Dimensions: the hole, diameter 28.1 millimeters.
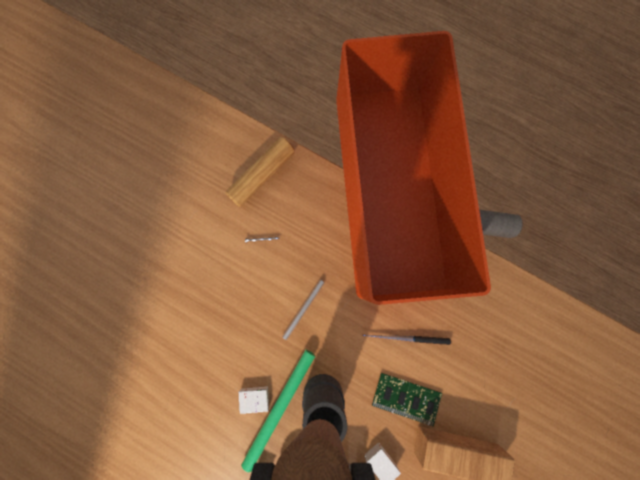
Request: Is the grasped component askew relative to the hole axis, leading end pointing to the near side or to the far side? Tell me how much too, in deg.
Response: 21 degrees to the far side
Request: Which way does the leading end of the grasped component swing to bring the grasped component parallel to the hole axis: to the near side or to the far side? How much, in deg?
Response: 21 degrees to the near side
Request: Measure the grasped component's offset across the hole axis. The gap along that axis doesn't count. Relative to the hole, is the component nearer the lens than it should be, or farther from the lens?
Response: Nearer
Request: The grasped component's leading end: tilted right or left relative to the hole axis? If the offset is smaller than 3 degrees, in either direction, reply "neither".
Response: neither
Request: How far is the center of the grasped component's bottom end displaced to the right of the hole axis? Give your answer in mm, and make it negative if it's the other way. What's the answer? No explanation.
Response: -4
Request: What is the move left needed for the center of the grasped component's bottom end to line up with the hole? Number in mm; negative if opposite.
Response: -4
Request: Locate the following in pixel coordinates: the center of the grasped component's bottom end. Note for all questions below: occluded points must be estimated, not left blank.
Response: [320, 443]
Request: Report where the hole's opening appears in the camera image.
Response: [324, 425]
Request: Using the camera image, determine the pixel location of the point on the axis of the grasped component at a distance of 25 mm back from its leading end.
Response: [319, 448]
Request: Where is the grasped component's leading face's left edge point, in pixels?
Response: [302, 443]
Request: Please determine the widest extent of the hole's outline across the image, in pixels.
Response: 39
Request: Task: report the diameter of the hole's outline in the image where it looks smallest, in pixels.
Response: 36
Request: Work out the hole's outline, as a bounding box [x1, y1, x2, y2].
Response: [306, 406, 342, 444]
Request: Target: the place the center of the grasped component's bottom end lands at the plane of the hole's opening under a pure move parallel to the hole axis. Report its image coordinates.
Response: [319, 421]
